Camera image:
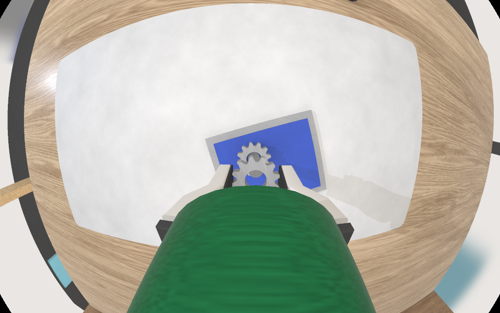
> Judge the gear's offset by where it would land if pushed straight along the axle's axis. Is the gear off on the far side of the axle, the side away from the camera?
Yes

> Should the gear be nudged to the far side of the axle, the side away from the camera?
No

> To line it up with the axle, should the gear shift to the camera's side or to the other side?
the camera's side
